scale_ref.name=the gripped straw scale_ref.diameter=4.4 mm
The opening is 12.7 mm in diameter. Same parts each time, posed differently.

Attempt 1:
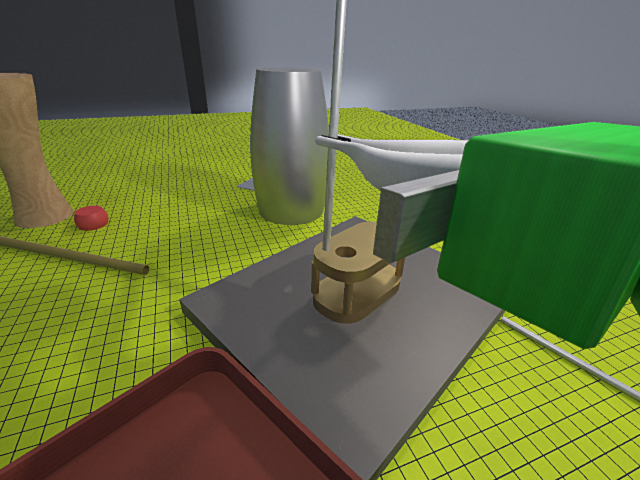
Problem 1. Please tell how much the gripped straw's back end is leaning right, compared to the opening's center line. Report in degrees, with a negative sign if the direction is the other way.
1
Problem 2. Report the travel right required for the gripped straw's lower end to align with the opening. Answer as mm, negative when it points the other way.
11
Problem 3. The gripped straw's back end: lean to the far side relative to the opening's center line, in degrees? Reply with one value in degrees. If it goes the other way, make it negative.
5
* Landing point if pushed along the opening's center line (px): x=325, y=256

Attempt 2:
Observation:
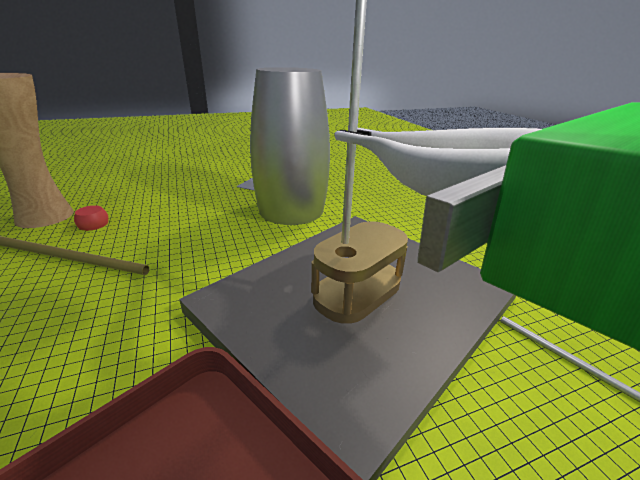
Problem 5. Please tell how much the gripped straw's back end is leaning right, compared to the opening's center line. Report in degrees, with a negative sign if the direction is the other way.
0
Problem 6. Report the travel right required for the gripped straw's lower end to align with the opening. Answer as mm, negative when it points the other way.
1
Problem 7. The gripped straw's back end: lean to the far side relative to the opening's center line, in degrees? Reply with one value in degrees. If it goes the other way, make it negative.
0
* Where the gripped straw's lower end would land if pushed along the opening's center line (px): x=344, y=253

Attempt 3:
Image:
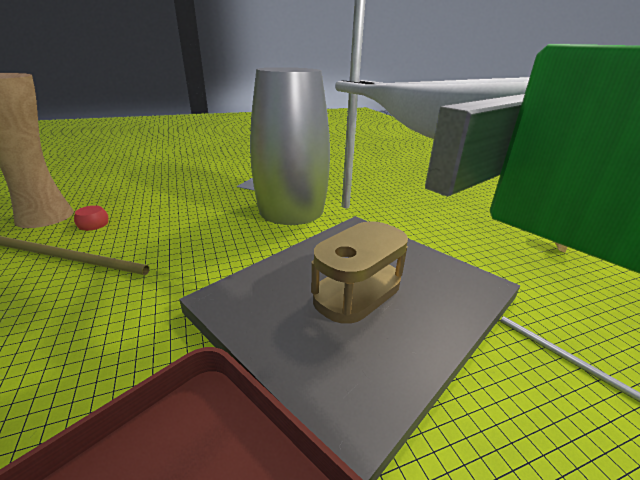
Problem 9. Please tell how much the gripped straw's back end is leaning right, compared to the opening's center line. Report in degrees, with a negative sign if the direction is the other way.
0
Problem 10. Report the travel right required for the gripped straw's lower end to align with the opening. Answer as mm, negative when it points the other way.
2
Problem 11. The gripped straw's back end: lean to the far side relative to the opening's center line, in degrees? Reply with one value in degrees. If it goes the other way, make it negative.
0
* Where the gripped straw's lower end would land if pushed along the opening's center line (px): x=342, y=252

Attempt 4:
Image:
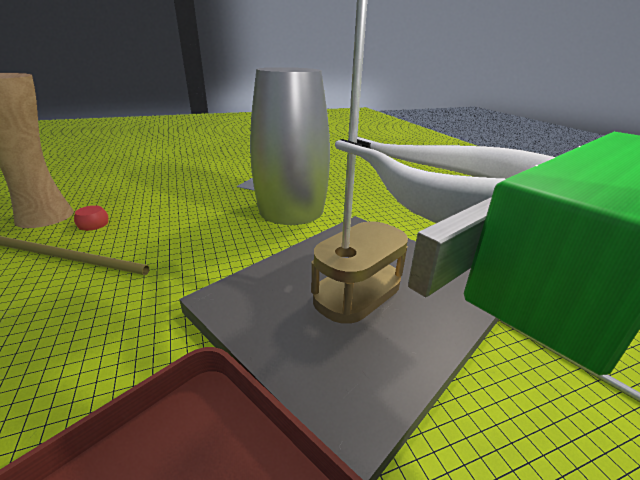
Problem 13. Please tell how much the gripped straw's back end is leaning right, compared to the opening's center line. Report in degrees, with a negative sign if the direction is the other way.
0
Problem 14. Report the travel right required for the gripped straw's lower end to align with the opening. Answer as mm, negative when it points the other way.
1
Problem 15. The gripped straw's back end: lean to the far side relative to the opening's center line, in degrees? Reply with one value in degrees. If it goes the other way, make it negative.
0
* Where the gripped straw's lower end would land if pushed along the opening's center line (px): x=345, y=249

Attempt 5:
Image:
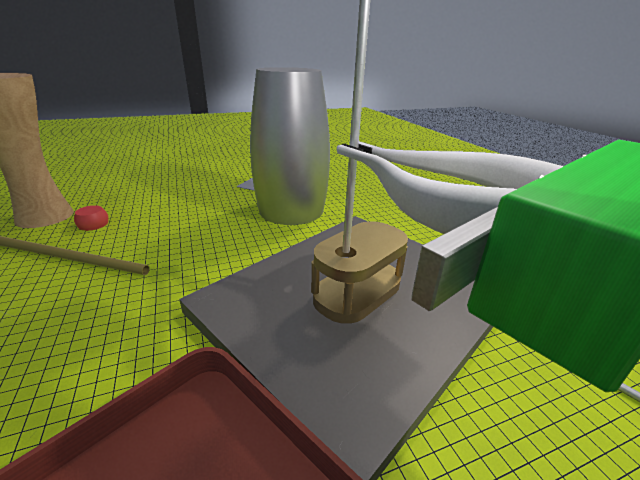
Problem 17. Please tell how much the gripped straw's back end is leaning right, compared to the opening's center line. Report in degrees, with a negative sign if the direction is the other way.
0
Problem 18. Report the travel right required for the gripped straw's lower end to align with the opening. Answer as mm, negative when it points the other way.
0
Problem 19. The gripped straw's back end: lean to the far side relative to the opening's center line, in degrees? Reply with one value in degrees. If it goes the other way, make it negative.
0
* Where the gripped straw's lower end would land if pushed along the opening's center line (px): x=345, y=251

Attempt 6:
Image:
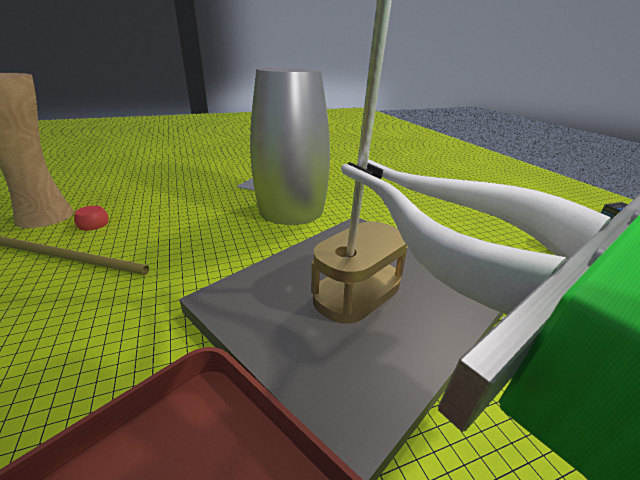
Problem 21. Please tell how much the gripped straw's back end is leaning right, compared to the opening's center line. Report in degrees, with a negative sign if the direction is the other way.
2
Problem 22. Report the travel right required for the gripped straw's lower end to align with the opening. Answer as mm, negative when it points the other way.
-3
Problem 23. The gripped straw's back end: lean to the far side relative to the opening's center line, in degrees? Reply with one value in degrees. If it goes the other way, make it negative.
-20
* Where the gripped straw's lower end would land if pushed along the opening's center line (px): x=350, y=254

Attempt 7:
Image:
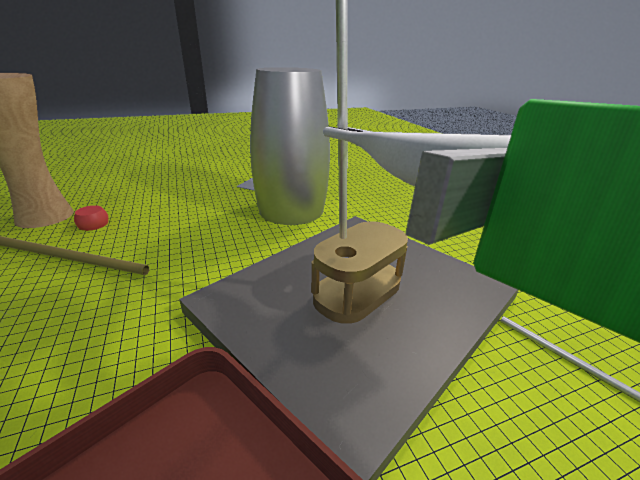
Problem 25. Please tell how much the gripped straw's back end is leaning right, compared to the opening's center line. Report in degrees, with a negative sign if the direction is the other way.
-3
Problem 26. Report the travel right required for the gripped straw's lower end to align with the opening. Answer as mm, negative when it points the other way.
2
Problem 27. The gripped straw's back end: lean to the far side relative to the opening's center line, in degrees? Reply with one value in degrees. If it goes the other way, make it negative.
-8
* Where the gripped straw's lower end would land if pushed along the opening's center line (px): x=342, y=252

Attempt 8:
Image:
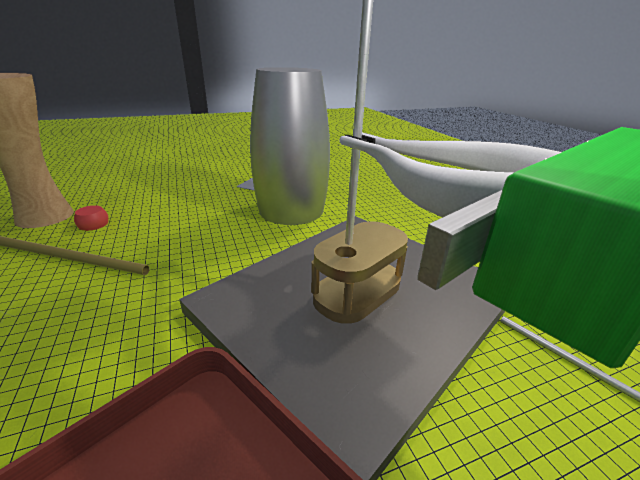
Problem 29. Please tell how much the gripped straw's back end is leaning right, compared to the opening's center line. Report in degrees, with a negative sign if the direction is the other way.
0
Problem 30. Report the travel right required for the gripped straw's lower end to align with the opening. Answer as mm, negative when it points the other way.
-1
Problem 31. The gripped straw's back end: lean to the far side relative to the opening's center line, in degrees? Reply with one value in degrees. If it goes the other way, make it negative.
0
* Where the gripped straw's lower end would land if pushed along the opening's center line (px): x=348, y=249
